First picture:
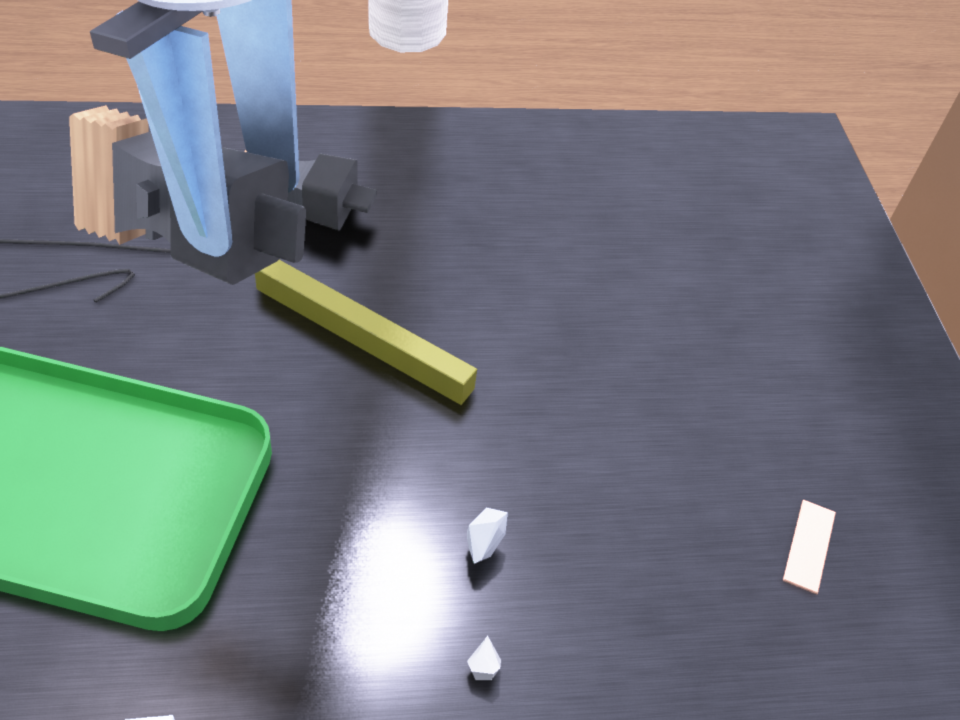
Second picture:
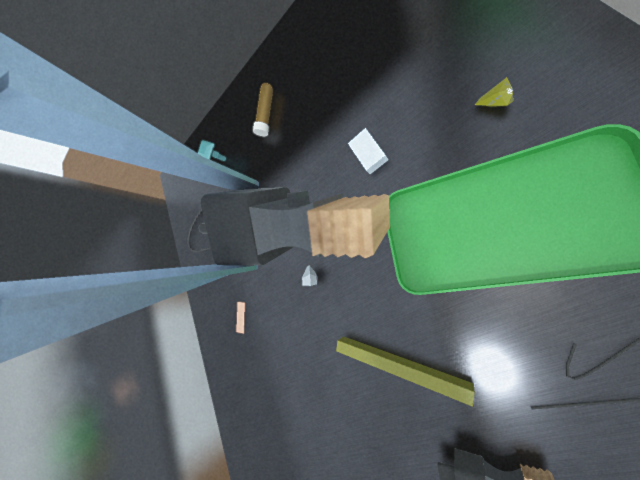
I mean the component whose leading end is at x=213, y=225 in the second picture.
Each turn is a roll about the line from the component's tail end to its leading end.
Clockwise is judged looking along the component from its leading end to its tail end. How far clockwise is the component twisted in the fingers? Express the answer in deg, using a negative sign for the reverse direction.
17
